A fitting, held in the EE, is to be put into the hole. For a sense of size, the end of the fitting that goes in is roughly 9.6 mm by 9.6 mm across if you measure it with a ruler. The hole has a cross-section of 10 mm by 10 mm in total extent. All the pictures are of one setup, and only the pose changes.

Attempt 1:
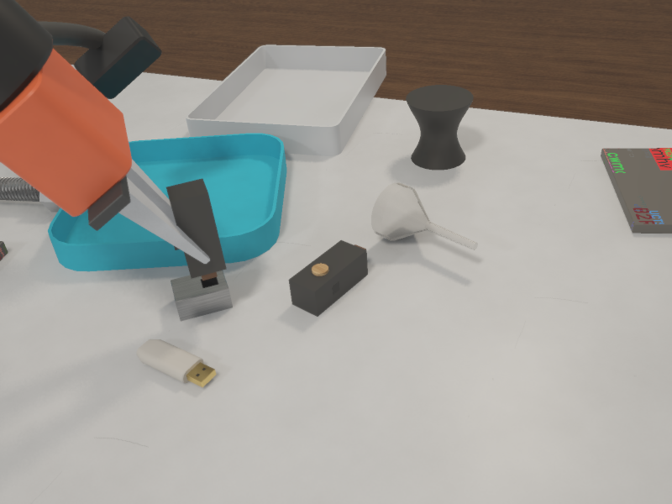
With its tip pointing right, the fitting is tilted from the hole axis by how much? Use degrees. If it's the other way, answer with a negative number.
+1

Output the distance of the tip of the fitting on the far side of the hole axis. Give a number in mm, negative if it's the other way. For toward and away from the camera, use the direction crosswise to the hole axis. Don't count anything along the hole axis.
-10

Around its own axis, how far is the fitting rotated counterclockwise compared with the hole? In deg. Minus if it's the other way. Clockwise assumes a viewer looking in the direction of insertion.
0

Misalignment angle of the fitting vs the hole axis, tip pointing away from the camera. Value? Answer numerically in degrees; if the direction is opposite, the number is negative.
-2
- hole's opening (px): [209, 281]
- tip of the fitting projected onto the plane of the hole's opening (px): [212, 290]
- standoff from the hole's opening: 13 mm

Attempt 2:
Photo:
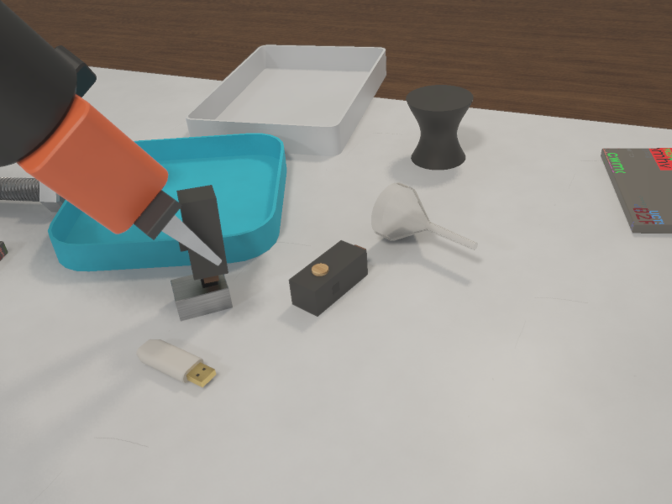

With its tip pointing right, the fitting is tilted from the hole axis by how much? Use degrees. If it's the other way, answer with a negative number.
-2

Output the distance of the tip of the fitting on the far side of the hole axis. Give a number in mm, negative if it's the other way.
+1

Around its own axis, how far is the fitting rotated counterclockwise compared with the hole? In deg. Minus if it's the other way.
-2

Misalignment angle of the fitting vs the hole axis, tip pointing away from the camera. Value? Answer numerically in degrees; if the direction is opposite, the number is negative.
-5
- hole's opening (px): [209, 281]
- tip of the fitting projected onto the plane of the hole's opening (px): [211, 280]
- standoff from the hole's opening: 1 mm

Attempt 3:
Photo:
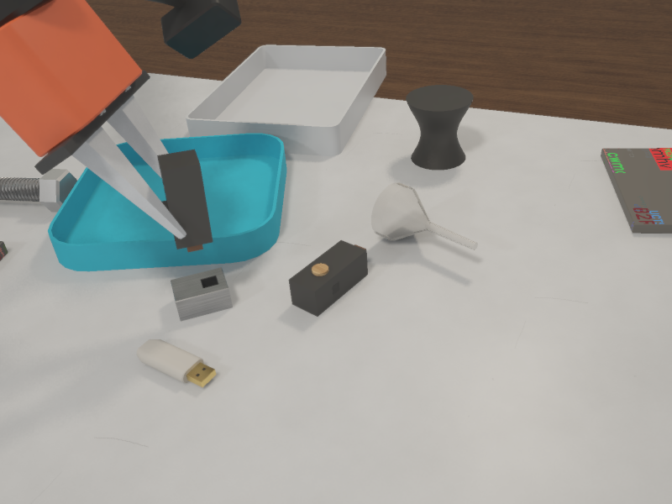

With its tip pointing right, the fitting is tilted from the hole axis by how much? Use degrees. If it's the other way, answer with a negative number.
-2

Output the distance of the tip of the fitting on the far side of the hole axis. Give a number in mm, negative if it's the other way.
0

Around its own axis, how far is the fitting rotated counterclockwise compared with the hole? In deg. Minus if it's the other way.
-1
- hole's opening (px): [209, 281]
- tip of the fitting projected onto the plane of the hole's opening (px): [203, 283]
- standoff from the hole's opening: 29 mm

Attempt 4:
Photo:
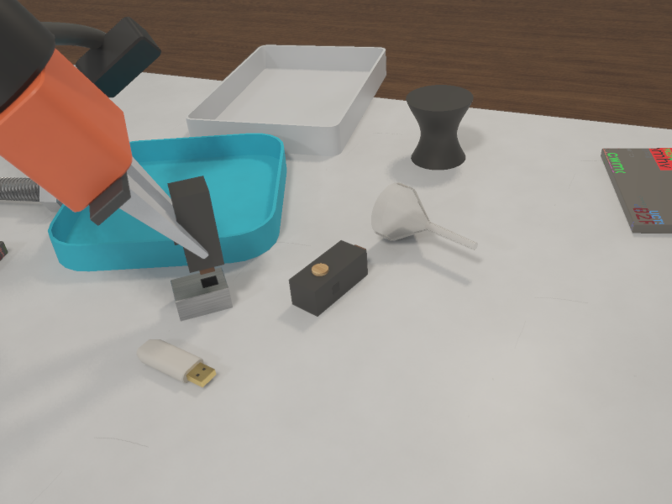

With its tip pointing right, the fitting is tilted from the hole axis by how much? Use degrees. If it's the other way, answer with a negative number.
0

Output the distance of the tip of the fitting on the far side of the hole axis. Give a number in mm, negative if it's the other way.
0

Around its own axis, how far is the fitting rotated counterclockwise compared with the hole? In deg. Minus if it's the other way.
0

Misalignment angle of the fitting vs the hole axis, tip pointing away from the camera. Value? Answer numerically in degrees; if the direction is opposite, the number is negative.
0
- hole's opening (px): [209, 281]
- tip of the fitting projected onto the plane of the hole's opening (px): [209, 281]
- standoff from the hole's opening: 10 mm

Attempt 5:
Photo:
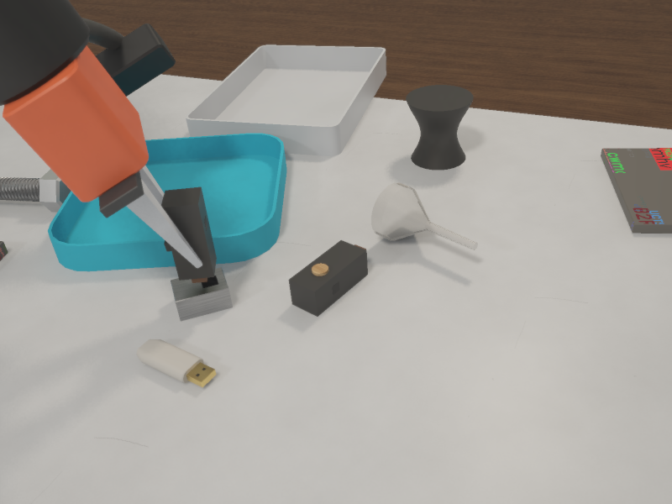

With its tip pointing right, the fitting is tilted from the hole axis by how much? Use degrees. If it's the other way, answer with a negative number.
0

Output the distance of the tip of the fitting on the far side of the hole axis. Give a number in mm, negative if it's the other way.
-1

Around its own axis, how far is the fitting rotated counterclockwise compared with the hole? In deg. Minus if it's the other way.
-14

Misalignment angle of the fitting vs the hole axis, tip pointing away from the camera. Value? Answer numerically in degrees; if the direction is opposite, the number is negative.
0
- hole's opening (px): [209, 281]
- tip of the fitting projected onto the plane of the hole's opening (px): [201, 284]
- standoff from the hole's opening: 5 mm

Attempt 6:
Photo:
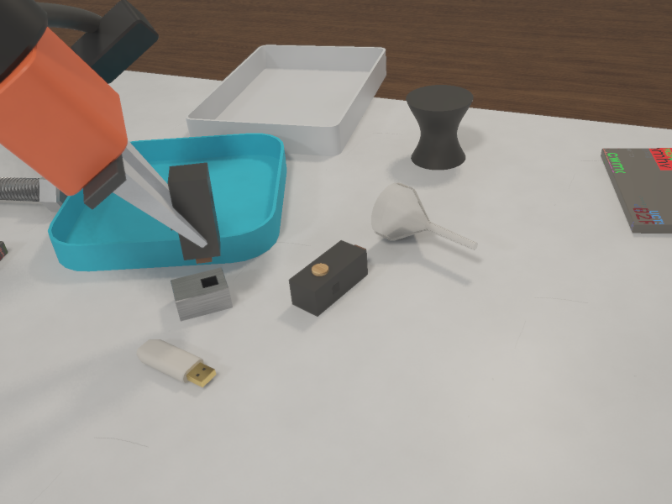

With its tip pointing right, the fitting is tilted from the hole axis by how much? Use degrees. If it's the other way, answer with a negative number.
-2

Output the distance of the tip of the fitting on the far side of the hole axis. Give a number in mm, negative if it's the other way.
-6

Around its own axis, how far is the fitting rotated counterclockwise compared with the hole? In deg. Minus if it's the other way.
-10

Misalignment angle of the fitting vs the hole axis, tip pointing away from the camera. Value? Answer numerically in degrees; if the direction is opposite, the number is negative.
0
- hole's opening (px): [209, 281]
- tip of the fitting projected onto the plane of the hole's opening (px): [210, 287]
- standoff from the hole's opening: 23 mm

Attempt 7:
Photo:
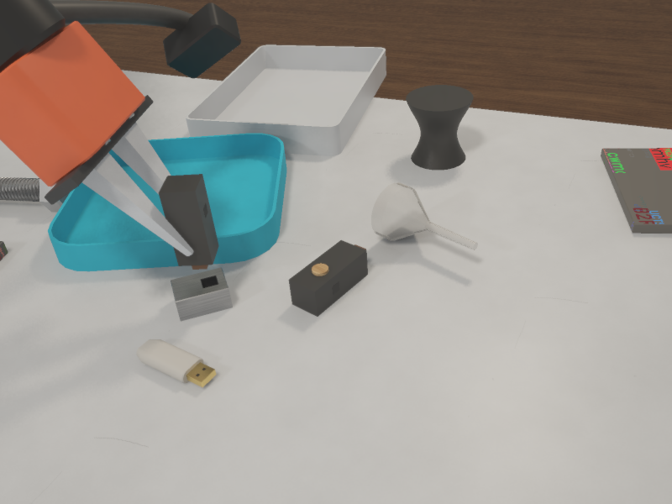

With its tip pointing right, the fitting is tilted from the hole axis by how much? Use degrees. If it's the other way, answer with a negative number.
+1

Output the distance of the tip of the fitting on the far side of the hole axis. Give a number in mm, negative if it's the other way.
+4

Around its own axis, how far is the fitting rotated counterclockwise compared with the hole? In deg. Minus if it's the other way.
-21

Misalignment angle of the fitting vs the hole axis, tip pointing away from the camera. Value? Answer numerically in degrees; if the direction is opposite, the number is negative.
0
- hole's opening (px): [209, 281]
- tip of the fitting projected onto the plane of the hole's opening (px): [204, 279]
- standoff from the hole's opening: 12 mm
